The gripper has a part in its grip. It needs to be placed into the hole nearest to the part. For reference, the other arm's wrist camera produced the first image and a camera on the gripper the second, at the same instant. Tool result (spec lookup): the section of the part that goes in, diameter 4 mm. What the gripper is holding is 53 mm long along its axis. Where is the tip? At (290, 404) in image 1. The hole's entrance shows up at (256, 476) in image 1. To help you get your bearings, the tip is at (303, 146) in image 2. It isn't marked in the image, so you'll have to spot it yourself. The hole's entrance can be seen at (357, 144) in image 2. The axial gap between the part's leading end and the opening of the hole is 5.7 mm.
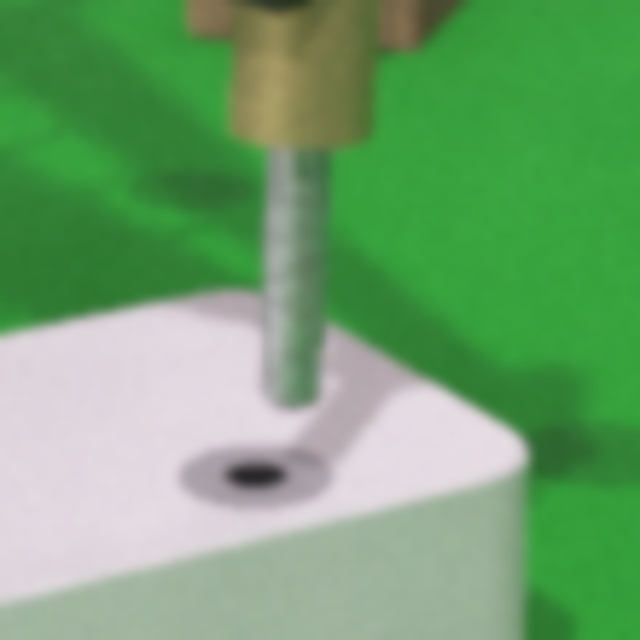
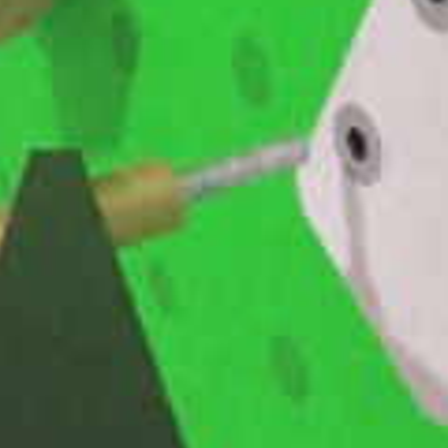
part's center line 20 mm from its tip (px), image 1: (302, 100)
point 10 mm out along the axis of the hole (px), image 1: (254, 333)
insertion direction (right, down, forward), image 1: [0.04, 0.94, 0.33]
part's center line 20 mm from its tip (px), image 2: (152, 198)
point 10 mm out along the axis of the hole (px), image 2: (284, 164)
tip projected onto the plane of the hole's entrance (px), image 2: (344, 135)
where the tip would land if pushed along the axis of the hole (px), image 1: (291, 485)
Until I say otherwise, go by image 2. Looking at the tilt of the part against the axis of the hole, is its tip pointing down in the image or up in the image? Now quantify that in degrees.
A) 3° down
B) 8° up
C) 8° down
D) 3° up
D
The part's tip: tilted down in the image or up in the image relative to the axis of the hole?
up
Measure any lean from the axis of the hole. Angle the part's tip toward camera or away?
away
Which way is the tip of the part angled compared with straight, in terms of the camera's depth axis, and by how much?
Toward the camera, 3°
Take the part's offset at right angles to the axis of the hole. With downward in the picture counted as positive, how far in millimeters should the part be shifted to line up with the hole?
+1 mm
